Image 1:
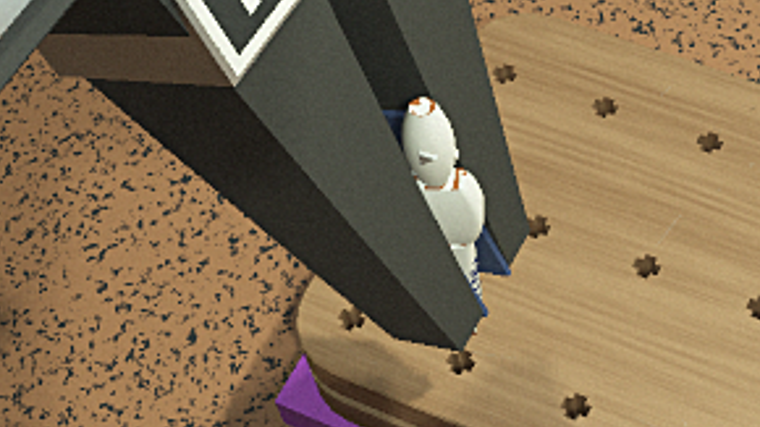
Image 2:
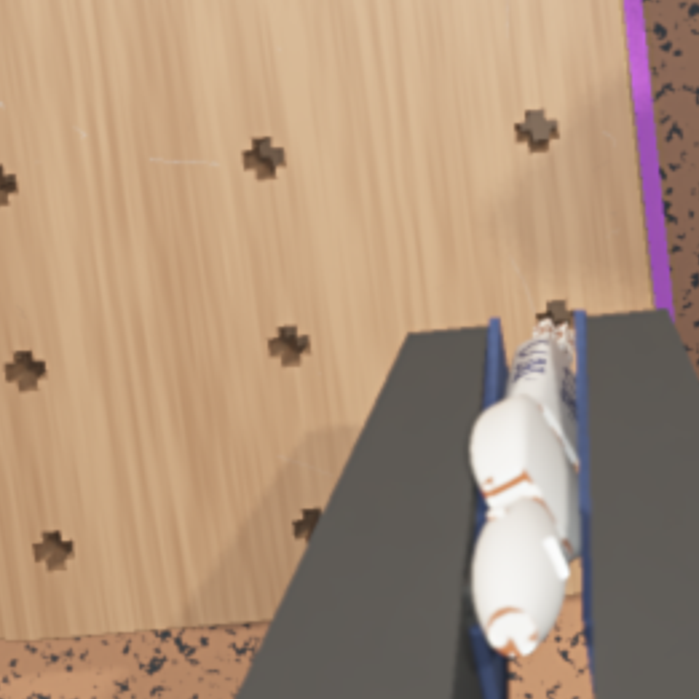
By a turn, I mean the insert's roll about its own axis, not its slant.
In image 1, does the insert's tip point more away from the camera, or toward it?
Away
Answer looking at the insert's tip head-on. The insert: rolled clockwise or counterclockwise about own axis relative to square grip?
Clockwise
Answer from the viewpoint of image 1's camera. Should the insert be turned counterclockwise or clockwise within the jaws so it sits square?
Clockwise
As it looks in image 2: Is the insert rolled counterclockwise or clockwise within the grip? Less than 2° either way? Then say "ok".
Counterclockwise
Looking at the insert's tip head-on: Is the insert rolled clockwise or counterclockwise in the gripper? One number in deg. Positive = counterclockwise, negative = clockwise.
-23
